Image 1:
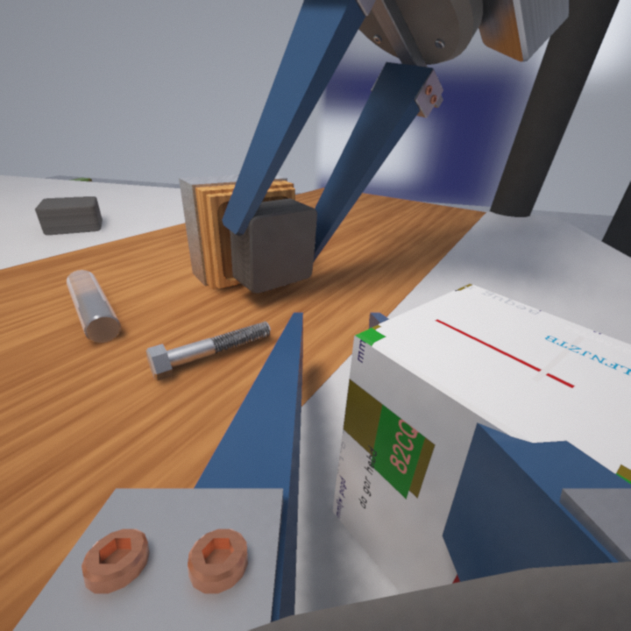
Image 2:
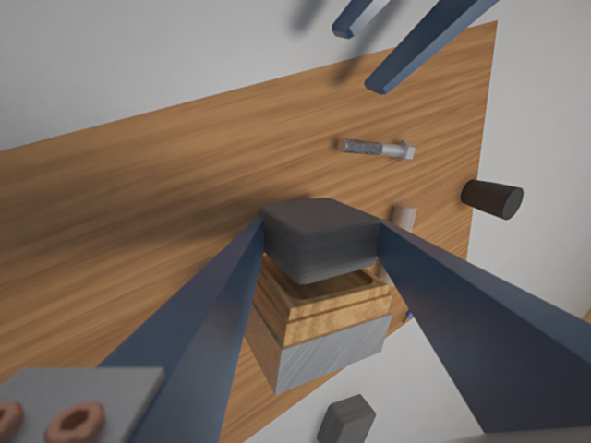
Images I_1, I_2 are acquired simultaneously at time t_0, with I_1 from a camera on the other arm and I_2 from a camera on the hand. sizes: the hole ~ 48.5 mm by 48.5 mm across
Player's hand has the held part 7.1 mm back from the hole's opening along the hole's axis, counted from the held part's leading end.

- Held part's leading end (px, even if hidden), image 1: (263, 238)
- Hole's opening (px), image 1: (257, 238)
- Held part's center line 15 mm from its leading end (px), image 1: (277, 247)
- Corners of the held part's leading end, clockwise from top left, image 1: (229, 207), (293, 199), (290, 263), (233, 278)
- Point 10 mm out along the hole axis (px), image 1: (265, 243)
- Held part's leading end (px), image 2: (314, 255)
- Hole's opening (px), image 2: (311, 265)
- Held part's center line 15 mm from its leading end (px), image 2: (316, 227)
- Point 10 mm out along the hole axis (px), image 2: (314, 248)
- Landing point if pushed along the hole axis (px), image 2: (312, 267)
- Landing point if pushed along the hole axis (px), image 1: (257, 235)
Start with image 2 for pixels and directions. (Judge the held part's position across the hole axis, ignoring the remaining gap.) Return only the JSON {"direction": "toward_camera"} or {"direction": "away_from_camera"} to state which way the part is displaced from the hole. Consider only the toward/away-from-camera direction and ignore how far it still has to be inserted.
{"direction": "toward_camera"}
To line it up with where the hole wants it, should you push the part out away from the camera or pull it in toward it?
Push out
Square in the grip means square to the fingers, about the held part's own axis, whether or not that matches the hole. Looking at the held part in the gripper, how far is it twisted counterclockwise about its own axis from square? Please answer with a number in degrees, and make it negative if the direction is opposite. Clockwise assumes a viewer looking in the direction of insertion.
30
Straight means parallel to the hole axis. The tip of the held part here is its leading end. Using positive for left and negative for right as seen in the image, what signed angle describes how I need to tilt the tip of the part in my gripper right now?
5°
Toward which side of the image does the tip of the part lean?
Right
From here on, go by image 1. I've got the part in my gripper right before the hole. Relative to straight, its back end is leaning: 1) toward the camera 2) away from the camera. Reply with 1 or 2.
2
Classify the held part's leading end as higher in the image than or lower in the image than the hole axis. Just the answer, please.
Higher
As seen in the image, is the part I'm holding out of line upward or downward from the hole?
upward
